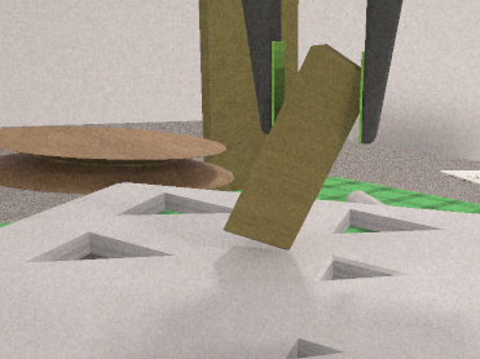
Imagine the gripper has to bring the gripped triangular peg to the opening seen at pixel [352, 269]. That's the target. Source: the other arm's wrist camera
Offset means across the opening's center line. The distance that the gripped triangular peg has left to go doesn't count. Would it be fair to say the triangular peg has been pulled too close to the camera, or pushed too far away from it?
pushed
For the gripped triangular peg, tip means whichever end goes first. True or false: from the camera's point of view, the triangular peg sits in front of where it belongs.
False
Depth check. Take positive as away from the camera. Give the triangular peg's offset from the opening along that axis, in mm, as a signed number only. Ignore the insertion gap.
+19.7
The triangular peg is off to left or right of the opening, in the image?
Left
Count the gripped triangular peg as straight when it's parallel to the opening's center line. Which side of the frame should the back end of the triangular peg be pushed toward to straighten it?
Left
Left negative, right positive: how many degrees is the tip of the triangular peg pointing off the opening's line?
-24°
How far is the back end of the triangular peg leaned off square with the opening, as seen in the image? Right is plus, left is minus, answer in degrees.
24°
